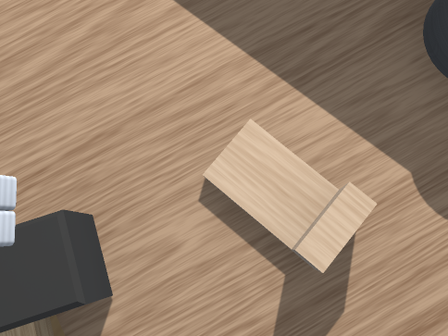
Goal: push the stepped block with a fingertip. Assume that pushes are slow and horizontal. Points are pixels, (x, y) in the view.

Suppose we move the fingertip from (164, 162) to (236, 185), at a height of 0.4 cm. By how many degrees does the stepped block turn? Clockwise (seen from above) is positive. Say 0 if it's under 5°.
0
